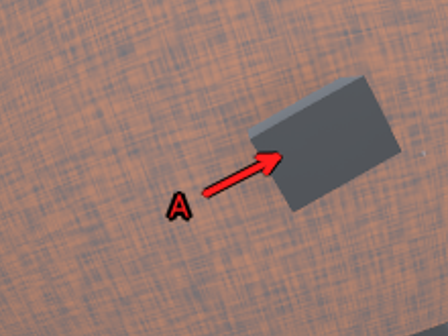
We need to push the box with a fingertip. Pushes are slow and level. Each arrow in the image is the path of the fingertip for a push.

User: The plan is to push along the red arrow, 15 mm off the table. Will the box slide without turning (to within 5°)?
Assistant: Yes.
